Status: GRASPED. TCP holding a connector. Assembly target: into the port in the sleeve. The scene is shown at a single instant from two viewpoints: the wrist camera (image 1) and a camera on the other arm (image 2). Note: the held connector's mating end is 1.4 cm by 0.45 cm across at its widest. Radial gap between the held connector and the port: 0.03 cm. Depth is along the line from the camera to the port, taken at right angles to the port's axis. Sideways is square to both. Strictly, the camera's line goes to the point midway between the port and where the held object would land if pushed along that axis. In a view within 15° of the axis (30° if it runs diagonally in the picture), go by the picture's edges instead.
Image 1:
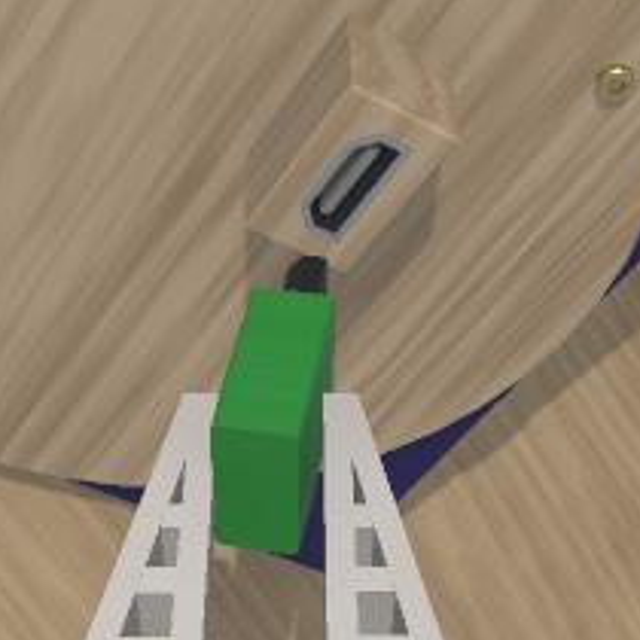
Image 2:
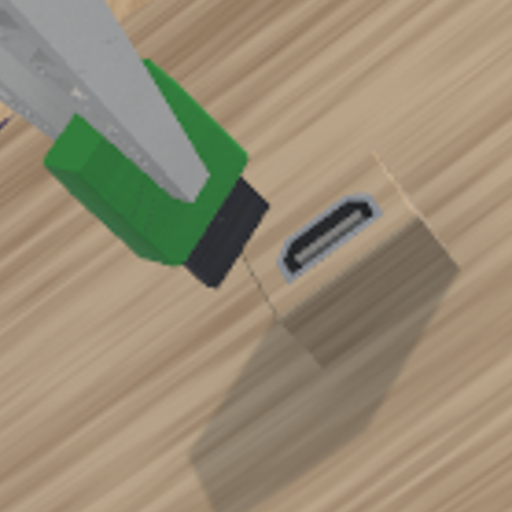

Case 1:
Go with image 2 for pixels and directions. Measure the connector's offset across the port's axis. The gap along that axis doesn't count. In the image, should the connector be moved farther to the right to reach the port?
Yes
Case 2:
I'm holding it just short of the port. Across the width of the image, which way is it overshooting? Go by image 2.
To the left.
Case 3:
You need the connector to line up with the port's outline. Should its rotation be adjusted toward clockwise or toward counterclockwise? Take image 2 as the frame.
It should be adjusted toward clockwise.
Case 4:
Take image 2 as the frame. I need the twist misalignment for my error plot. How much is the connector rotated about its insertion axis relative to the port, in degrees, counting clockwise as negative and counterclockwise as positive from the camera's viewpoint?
30.9°
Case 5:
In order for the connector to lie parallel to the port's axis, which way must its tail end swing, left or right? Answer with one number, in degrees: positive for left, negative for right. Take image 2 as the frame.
-1.9
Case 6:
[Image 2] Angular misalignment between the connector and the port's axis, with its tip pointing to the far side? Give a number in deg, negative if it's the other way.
-10.2
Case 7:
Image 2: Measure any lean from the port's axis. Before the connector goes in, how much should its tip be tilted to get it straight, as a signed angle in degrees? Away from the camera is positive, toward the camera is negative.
+10.2°
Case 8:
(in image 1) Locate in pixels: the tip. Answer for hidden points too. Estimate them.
(308, 300)
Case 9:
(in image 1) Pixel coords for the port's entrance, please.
(349, 185)
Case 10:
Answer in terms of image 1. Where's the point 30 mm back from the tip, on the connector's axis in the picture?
(256, 488)
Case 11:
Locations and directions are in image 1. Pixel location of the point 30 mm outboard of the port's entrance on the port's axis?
(355, 366)
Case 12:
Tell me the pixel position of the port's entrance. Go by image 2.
(325, 233)
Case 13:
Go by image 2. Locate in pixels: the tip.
(235, 245)
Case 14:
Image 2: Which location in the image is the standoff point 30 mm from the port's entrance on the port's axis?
(223, 116)
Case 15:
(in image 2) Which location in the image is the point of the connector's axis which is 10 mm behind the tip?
(191, 204)
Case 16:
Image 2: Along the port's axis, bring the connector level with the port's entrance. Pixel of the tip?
(268, 280)
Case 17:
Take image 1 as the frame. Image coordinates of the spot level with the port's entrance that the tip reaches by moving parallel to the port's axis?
(307, 245)
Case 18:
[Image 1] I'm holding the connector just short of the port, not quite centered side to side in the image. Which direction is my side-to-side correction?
Rightward.
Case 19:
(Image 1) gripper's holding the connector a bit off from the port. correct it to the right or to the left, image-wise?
to the right
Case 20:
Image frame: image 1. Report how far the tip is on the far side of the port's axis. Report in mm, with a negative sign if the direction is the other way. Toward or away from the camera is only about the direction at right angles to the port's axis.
9
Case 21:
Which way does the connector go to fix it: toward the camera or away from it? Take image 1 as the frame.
Toward the camera, 9 mm.
